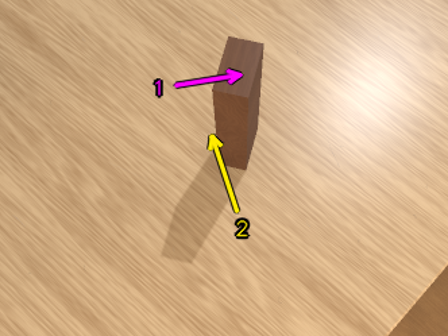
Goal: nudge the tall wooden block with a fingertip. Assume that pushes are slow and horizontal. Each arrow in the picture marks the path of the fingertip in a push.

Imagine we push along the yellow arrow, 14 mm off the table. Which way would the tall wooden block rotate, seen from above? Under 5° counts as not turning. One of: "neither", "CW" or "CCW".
CW
